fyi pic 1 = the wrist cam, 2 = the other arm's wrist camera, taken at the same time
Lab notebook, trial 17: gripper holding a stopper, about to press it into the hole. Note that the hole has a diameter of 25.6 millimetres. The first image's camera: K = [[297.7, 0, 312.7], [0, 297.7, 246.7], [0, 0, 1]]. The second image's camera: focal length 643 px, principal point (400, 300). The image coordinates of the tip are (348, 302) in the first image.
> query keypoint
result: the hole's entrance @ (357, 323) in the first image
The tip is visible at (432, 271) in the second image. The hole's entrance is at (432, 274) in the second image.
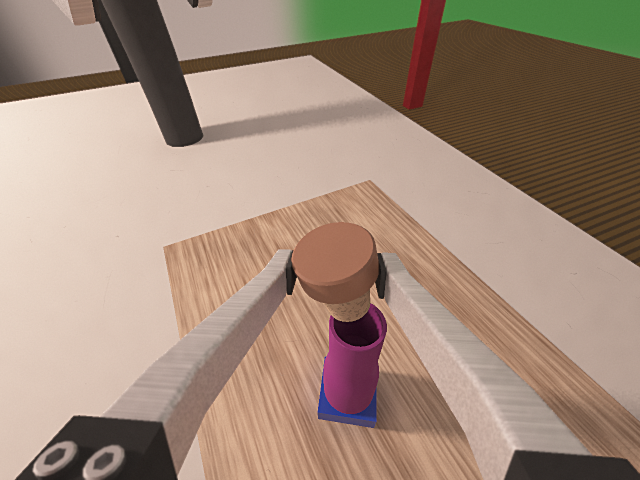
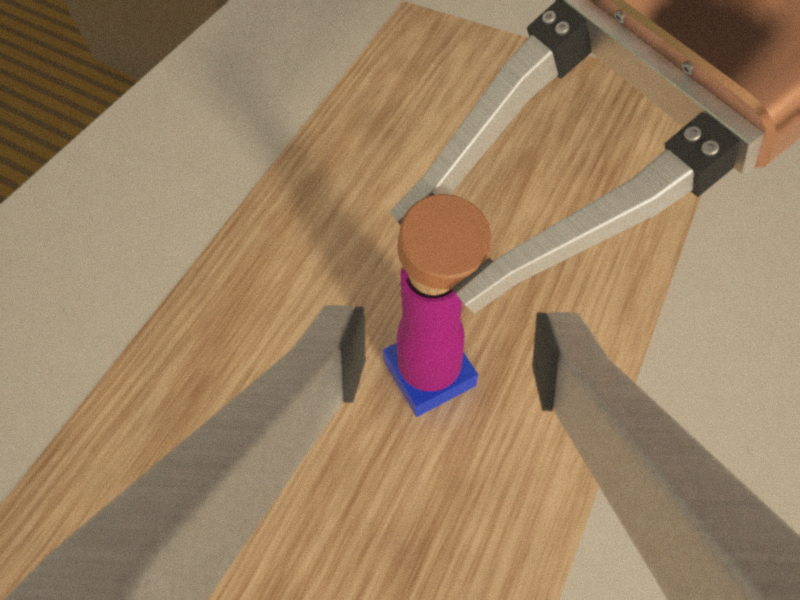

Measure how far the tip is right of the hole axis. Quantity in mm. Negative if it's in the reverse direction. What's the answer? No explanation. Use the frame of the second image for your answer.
0.0
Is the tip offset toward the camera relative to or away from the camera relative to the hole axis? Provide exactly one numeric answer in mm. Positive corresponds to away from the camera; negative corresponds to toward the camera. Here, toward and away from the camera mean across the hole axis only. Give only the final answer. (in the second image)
-6.7
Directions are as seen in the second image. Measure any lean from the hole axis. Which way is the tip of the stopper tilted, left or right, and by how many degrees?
Left, 7 degrees
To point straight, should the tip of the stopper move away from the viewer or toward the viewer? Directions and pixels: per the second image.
toward
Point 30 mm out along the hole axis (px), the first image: (362, 289)
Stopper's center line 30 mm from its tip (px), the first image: (336, 263)
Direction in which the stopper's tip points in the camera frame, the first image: [0.26, 0.69, 0.68]
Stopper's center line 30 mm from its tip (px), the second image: (442, 243)
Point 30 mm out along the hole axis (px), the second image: (434, 236)
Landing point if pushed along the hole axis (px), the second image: (432, 287)
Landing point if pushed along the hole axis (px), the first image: (347, 316)
